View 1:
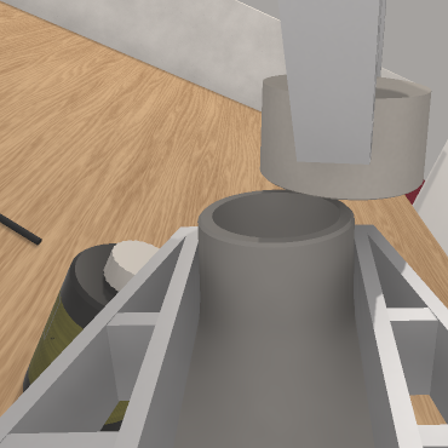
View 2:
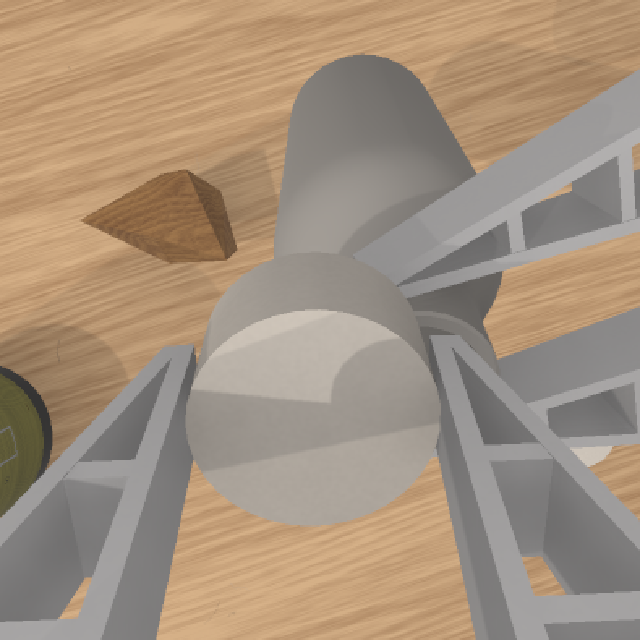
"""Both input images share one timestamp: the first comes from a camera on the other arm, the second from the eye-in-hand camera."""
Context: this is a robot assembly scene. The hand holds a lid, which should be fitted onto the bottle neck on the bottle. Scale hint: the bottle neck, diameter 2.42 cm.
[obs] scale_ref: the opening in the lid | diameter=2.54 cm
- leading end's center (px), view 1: [340, 172]
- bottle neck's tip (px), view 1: [276, 212]
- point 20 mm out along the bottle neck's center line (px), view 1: [275, 84]
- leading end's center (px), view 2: [313, 350]
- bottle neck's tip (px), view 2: [416, 386]
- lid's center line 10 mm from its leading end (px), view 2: [314, 394]
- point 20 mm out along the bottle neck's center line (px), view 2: [437, 492]
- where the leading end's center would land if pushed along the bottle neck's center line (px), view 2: [313, 338]
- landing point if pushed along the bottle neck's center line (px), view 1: [340, 187]

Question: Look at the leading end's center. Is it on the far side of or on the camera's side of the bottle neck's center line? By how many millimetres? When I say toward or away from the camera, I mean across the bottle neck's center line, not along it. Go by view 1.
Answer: 12.8 mm to the far side

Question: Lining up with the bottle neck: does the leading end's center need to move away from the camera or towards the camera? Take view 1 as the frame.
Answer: towards

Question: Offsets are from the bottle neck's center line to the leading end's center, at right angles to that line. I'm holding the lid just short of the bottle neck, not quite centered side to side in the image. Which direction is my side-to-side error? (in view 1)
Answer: Rightward.

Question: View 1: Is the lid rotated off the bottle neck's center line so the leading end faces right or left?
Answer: left
